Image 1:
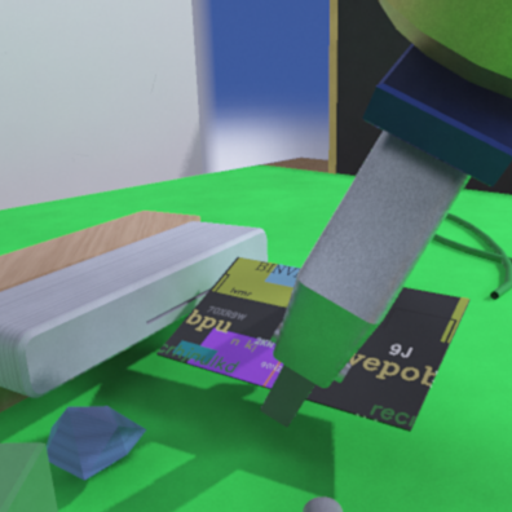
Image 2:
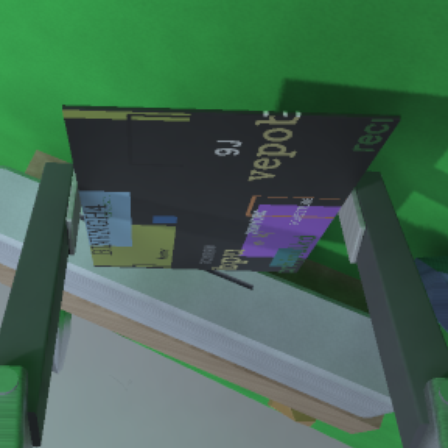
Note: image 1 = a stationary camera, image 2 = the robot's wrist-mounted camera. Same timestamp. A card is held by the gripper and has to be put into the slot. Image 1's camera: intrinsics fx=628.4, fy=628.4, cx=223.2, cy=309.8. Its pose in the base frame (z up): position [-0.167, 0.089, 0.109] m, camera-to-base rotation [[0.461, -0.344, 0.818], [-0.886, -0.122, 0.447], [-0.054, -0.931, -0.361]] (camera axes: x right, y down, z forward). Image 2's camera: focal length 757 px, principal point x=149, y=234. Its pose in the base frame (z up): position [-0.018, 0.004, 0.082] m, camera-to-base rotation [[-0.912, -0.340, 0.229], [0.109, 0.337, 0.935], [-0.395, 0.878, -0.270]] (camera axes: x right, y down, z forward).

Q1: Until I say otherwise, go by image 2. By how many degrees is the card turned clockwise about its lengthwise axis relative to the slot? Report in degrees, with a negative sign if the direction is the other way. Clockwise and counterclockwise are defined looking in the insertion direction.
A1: -22
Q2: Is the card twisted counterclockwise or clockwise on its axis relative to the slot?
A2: counterclockwise
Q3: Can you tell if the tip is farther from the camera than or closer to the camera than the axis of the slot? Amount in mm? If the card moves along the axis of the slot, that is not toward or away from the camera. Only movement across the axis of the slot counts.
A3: 6.9 mm closer
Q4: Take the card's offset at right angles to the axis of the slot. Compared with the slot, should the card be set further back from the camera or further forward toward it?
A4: Further back
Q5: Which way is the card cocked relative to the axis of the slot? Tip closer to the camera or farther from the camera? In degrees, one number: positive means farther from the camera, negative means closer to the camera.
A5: -2
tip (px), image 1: x=199, y=302
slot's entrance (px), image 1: x=192, y=299
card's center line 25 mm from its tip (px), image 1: x=259, y=316
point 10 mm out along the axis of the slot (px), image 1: x=214, y=303
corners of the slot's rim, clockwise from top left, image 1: x=147, y=320, x=230, y=277, x=230, y=280, x=148, y=324
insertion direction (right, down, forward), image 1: [-0.83, -0.16, 0.54]
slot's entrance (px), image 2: x=163, y=250
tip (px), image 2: x=195, y=268
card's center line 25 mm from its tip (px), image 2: x=202, y=237
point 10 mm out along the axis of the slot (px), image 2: x=163, y=240
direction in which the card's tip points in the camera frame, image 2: [-0.01, 0.33, 0.94]
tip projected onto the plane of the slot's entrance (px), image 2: x=193, y=278
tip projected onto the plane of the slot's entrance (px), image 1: x=174, y=297
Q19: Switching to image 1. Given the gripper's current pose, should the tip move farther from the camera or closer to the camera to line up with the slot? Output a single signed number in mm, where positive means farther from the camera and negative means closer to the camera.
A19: 11.5
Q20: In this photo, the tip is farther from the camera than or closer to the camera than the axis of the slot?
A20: closer
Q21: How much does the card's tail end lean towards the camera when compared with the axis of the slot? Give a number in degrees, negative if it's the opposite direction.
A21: -1
